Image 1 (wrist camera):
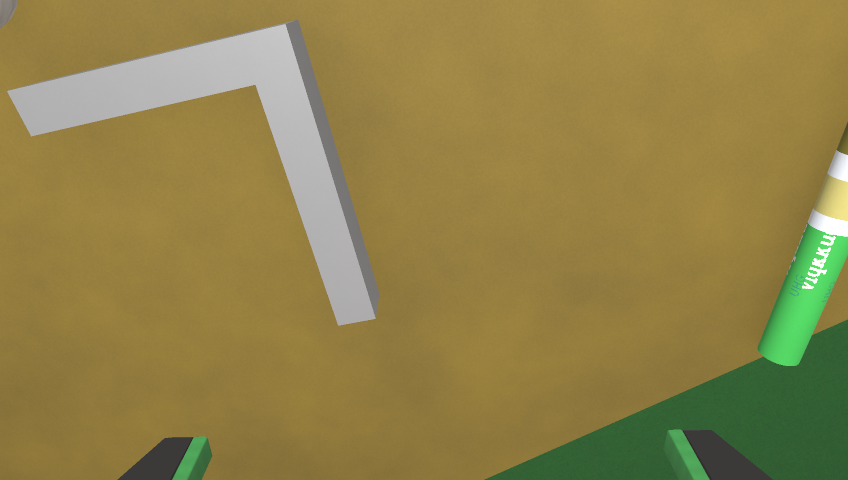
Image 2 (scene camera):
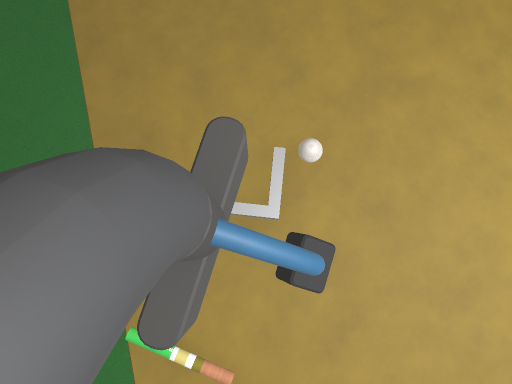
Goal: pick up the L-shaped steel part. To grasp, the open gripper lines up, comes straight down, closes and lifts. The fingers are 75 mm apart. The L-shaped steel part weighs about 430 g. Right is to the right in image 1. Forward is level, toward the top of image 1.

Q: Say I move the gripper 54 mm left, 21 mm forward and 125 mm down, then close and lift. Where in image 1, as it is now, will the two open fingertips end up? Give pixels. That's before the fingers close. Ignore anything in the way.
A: (174, 130) and (385, 125)

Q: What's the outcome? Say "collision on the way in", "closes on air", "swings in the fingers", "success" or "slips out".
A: success
